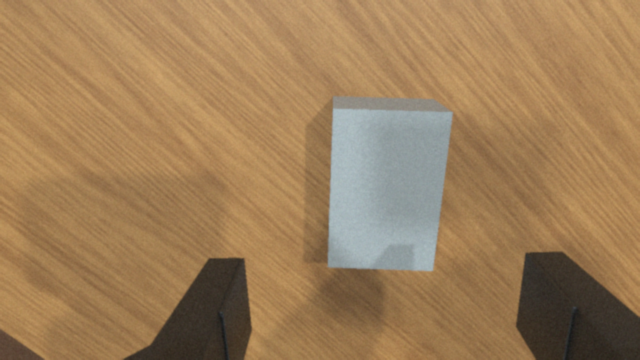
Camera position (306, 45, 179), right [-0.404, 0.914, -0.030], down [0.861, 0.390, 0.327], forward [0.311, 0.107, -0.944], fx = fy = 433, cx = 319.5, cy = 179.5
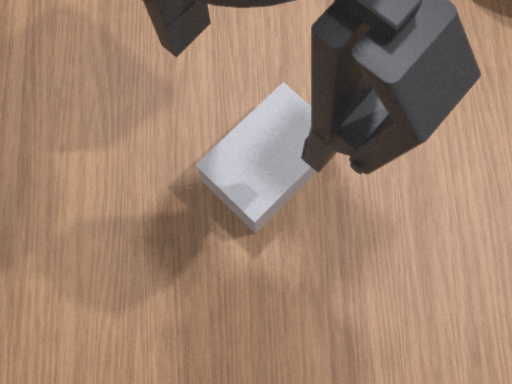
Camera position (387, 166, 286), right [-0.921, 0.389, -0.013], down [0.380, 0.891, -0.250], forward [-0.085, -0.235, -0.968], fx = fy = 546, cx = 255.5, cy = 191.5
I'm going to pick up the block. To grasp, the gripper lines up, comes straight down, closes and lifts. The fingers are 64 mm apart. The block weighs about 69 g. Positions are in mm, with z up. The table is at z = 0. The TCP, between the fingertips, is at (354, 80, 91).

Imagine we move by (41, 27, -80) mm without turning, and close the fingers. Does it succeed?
No

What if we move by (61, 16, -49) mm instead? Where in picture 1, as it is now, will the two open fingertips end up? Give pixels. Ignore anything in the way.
(256, 357) and (419, 356)

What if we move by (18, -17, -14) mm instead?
(178, 293) and (408, 290)

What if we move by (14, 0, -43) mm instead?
(257, 253) and (446, 249)

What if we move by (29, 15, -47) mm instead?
(282, 296) and (459, 293)

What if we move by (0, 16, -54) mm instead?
(317, 224) and (497, 220)

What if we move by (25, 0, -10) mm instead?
(223, 344) and (455, 341)
